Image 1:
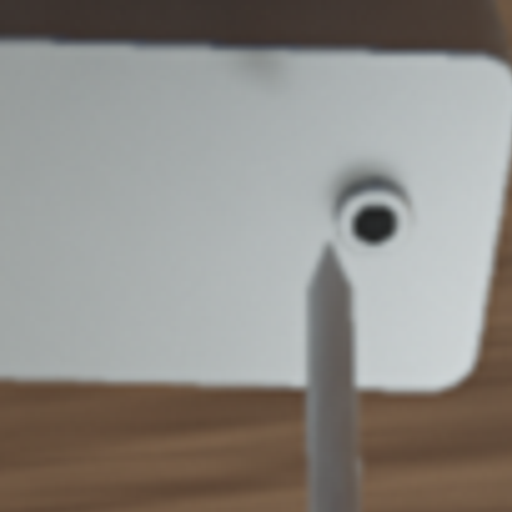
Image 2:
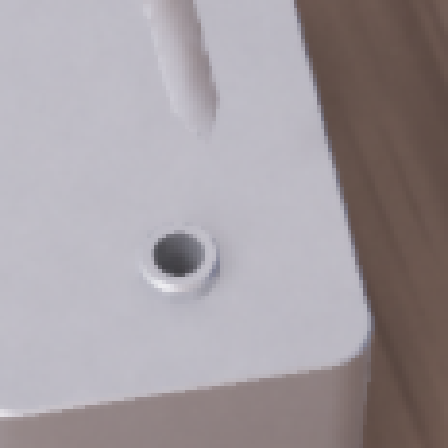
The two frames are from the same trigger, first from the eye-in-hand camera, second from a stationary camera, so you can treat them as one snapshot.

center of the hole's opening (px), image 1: (374, 224)
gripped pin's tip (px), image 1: (328, 243)
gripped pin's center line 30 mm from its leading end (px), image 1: (334, 490)
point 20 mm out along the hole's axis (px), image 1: (391, 342)
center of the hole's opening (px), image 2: (178, 254)
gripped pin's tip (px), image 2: (206, 142)
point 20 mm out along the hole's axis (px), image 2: (180, 126)
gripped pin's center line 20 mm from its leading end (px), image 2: (171, 10)
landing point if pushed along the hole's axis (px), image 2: (204, 201)
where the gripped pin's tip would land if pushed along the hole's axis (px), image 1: (323, 191)
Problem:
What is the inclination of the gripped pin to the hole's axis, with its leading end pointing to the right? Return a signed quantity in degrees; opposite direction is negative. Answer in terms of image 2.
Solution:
+9.6
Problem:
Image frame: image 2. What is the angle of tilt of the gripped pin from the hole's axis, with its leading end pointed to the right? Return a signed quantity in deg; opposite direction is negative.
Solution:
+9.6
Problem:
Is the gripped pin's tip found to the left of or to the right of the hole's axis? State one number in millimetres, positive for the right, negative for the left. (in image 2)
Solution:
+2.3
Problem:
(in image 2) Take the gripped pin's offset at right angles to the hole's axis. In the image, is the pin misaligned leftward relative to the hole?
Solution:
No
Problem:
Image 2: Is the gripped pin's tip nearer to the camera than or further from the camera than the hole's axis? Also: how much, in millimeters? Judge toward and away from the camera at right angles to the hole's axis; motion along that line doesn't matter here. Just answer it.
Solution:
further, 5.8 mm
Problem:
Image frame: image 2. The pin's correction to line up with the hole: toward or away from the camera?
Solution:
Toward
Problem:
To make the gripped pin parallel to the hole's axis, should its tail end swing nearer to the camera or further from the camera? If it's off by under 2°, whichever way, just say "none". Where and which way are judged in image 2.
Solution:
none
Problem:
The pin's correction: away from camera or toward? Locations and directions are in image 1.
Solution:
Away from the camera.
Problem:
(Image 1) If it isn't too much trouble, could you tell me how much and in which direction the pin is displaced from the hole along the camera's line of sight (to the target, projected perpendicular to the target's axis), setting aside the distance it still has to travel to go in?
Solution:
4.3 mm toward the camera
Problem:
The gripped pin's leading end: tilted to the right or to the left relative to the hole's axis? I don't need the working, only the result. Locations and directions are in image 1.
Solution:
right
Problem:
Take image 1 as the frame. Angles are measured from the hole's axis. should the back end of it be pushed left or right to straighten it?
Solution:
right
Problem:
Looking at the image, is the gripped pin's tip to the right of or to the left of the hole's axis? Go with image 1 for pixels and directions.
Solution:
left
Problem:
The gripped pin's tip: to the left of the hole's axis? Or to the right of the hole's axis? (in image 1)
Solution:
left
